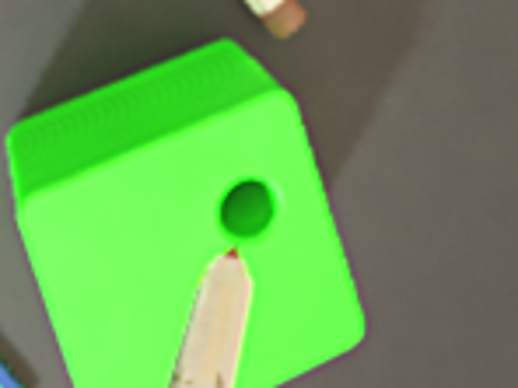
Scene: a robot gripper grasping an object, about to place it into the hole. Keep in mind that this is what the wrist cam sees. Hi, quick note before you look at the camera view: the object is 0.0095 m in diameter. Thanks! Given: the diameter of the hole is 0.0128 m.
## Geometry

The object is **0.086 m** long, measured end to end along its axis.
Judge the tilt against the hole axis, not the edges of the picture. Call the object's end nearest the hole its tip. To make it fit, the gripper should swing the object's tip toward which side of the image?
Left
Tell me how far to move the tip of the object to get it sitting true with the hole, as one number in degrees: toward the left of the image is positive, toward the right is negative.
21.4°
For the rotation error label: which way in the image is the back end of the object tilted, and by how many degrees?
Left, 21.4°
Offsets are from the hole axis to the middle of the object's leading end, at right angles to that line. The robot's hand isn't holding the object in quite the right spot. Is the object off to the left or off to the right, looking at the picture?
It's off to the left.
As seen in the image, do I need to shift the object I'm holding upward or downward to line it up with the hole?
downward
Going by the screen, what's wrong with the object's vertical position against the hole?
It's high
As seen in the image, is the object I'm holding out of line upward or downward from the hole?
upward
